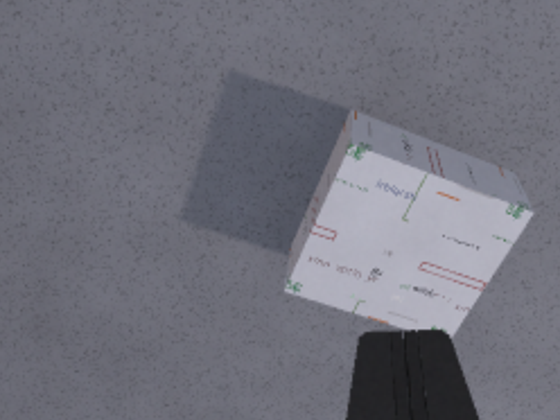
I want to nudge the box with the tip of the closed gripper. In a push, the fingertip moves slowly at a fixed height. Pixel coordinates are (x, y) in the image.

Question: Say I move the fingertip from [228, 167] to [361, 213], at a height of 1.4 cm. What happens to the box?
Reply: It slides along with almost no turn.
